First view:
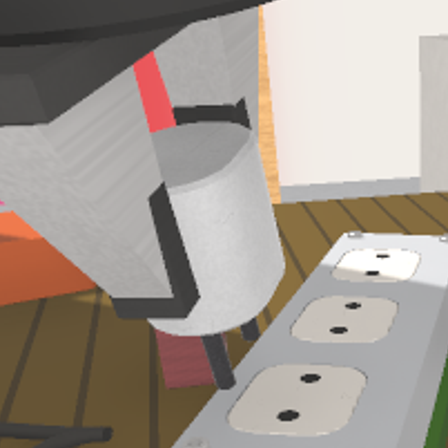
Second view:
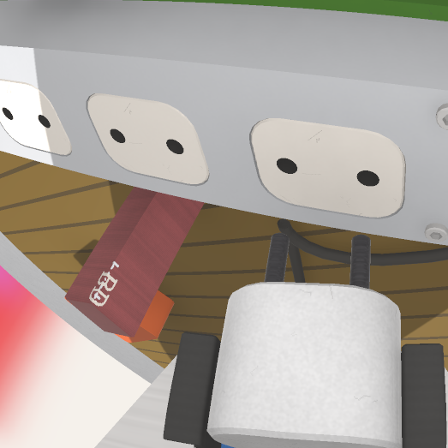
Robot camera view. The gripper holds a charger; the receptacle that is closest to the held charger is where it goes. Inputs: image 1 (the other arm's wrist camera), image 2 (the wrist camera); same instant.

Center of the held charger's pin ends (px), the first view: [239, 360]
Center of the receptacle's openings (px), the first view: [299, 396]
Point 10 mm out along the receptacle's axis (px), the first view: [296, 357]
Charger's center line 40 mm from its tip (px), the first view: [191, 197]
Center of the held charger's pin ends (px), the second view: [320, 237]
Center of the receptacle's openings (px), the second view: [326, 172]
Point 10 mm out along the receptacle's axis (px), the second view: [313, 205]
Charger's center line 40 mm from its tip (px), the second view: [306, 405]
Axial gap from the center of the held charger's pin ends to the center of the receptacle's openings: 8.3 mm
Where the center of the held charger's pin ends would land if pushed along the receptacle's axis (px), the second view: [330, 210]
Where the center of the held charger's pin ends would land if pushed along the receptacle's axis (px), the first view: [244, 392]
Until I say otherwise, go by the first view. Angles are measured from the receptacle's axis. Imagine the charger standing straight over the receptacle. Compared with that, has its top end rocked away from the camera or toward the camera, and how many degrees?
Toward the camera, 9 degrees.
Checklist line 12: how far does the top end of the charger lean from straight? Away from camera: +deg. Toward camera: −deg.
-9°
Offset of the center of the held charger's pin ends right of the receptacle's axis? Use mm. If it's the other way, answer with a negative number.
-12.8
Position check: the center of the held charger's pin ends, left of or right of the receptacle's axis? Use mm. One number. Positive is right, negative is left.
-12.8
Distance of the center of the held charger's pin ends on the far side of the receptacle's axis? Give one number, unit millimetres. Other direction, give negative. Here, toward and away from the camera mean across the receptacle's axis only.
5.1
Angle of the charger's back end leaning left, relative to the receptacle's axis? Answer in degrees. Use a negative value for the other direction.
7
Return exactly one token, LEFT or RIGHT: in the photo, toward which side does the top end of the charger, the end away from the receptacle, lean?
LEFT
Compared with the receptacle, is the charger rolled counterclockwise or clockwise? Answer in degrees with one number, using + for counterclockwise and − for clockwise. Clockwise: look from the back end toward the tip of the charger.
0
